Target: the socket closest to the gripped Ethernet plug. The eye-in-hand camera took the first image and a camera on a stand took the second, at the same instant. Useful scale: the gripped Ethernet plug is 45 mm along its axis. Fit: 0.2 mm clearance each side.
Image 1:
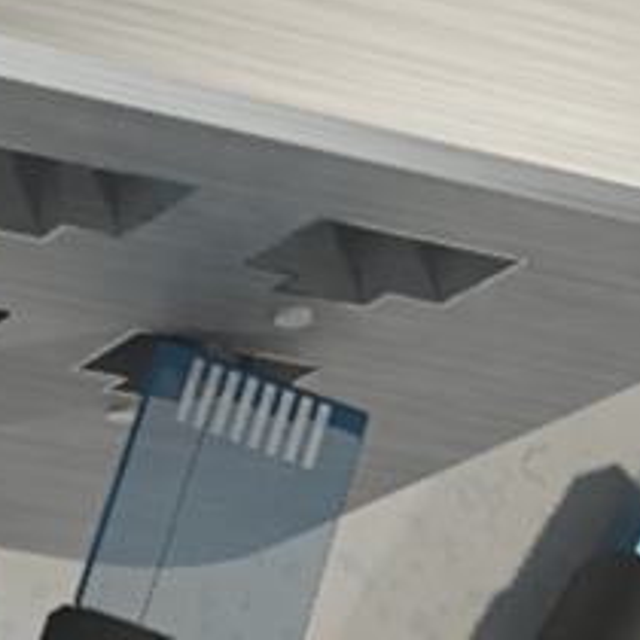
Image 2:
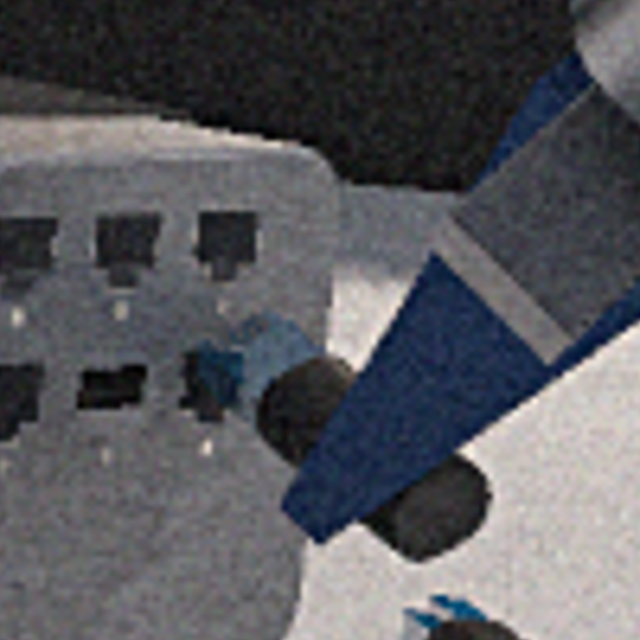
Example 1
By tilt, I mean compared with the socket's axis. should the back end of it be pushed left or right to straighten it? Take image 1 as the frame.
right

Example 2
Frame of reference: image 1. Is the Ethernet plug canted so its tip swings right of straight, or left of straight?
Right

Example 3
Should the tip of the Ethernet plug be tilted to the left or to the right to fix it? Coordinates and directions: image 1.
The tip should be tilted to the left.

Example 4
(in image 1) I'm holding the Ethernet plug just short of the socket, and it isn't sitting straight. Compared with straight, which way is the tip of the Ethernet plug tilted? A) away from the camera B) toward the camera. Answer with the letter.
B

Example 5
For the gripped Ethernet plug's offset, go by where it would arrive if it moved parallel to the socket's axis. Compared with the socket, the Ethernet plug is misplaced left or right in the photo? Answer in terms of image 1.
Right

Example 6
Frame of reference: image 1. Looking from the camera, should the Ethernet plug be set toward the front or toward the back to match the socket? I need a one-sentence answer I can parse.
It should be set toward the back.

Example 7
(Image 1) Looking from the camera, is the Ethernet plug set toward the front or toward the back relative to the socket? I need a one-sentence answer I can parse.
It is set toward the front.

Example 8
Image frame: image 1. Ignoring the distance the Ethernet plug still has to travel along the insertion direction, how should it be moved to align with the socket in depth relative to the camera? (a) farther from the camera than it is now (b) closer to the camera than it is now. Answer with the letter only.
a
